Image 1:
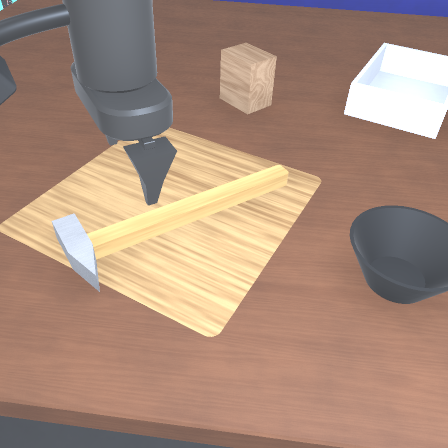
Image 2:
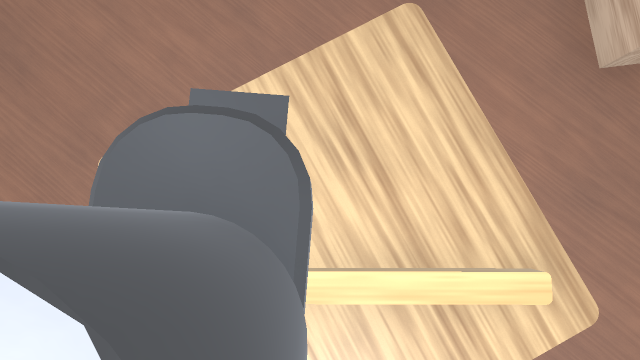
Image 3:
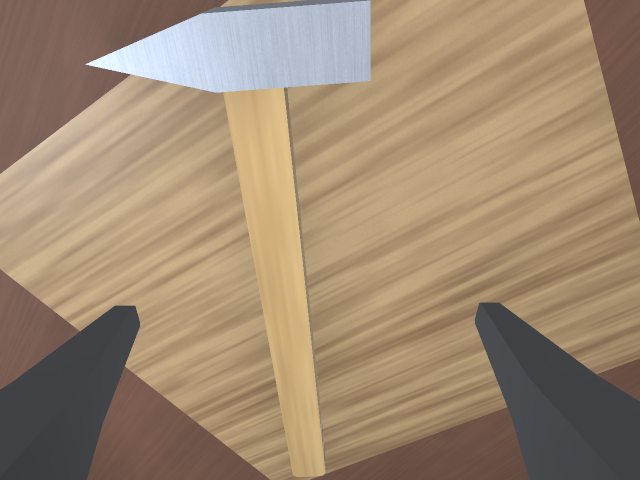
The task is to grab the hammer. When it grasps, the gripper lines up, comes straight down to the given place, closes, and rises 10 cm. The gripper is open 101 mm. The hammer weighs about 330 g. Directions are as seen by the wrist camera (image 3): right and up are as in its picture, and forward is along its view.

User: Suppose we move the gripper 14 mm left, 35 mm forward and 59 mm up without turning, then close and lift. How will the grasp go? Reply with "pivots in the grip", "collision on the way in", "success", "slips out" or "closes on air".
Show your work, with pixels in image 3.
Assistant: Open fingertips: (139, 141) and (405, 141)
Their height above the table: 7 mm
Way in: clear.
The fingers overlap it by 10 mm from their tips.
Width at the pads: 21 mm
Once gripped, the pads press on it about 5° from head-on.
Weight: about 330 g
Center of mass: (265, 105), 14 mm horizontally from the middle of where it's gripped
The pads can hold that.
Answer: success
